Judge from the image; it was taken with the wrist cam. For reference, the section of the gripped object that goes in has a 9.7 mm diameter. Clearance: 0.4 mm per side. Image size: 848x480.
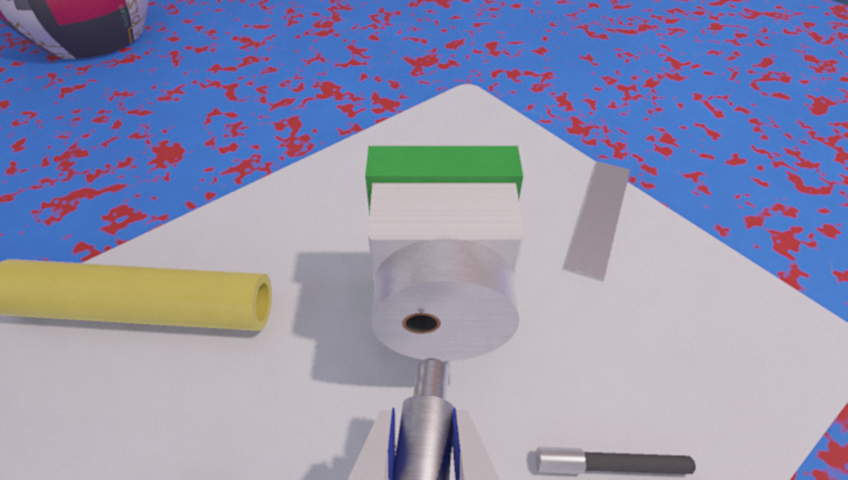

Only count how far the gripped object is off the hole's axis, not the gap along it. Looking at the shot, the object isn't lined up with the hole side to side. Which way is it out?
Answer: Right
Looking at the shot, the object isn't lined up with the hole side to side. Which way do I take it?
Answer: Left
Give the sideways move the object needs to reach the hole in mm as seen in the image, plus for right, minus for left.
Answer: -4 mm
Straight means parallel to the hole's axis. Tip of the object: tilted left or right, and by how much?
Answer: Right by 6°
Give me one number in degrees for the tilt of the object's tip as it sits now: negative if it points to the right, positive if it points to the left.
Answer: -6°
